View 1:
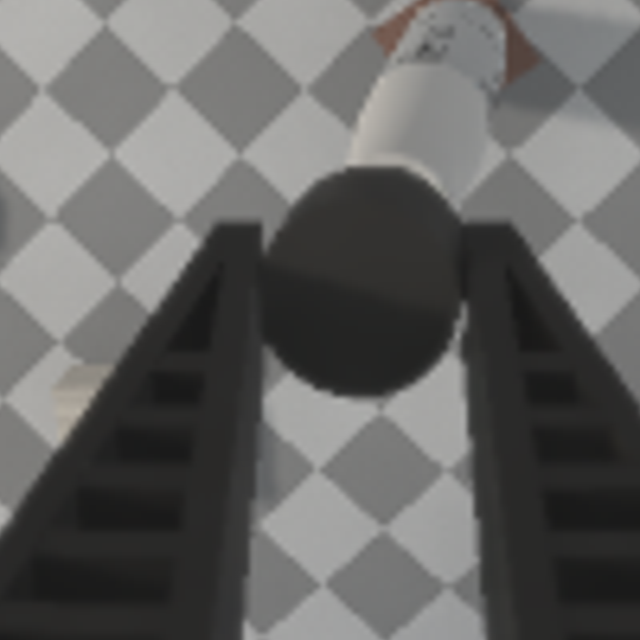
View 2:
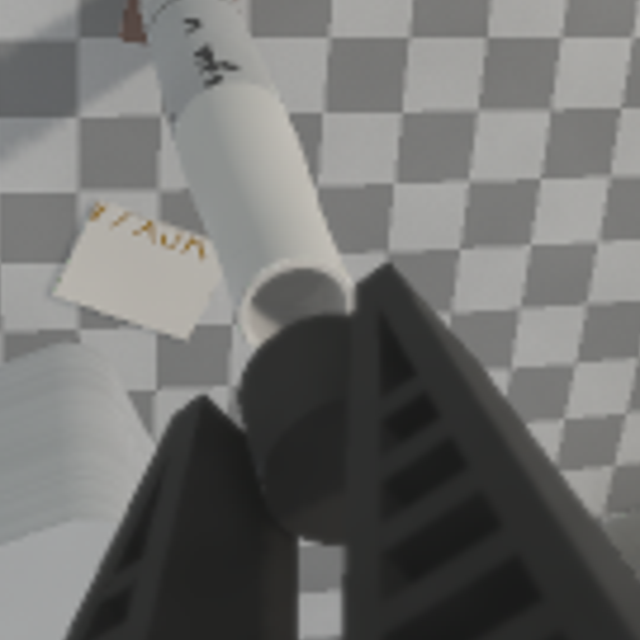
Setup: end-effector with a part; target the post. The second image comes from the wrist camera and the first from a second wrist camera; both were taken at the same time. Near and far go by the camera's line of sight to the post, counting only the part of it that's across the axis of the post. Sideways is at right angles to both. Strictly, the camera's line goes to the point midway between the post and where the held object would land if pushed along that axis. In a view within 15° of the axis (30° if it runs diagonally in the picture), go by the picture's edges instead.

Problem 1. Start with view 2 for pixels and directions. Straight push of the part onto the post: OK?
Yes. It's lined up and straight, so push it straight on.
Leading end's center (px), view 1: [373, 257]
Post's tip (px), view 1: [390, 217]
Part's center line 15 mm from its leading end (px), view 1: [356, 300]
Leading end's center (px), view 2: [327, 387]
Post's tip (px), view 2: [297, 311]
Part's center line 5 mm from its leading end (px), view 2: [337, 413]
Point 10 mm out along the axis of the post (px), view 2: [314, 357]
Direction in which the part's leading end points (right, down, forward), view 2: [-0.21, -0.39, 0.90]
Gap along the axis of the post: 16.2 mm
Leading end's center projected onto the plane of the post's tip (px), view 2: [298, 310]
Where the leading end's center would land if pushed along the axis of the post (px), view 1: [389, 217]

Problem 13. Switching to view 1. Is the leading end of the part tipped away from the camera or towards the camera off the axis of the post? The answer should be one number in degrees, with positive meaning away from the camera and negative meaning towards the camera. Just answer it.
0
